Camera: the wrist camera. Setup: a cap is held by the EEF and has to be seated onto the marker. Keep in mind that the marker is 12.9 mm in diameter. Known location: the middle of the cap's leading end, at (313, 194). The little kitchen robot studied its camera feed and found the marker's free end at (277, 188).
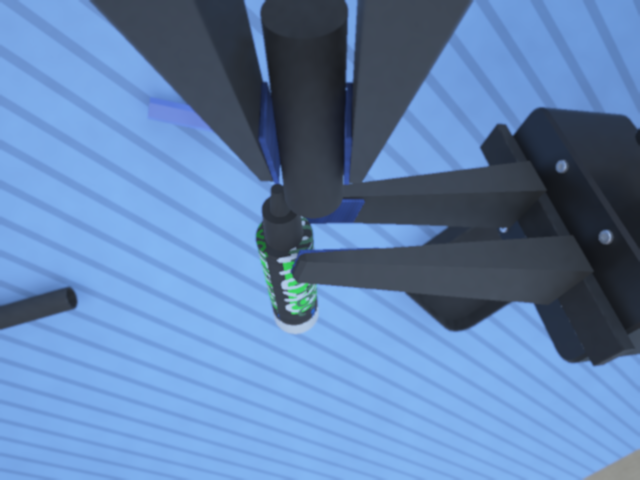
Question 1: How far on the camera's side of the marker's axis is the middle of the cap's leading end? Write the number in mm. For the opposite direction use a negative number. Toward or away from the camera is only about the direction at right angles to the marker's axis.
3.6
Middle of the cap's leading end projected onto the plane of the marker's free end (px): (313, 195)

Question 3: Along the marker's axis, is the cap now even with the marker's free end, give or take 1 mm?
Yes
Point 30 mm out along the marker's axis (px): (265, 111)
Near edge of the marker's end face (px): (277, 193)
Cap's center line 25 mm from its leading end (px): (310, 132)

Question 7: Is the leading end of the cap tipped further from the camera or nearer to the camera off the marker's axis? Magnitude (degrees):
0°
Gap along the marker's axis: 0.2 mm
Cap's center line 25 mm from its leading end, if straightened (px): (310, 132)
